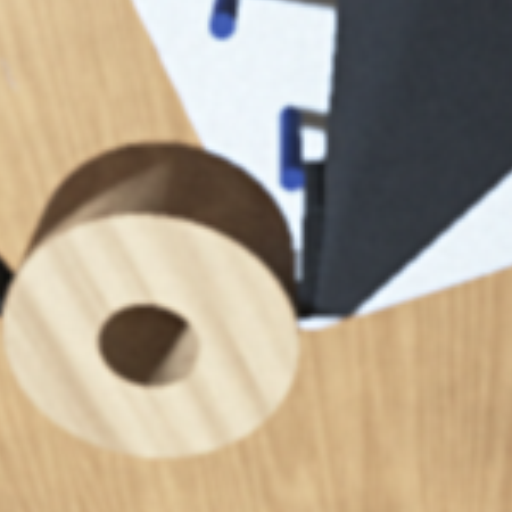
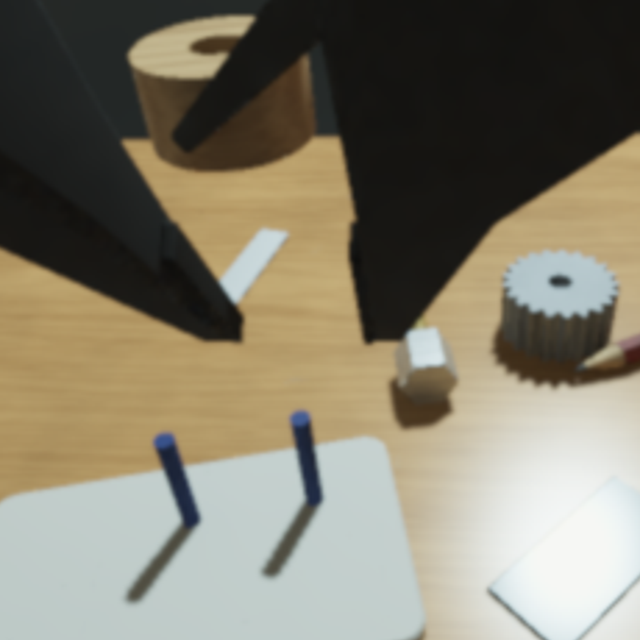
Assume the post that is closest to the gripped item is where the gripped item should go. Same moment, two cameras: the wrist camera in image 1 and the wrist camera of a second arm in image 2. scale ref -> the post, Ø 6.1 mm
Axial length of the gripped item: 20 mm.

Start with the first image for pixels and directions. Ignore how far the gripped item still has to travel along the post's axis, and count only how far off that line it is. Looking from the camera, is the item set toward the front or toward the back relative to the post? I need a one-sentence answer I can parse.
It is set toward the back.

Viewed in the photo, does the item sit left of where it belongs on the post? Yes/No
Yes

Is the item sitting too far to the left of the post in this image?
Yes

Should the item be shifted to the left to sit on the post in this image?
No
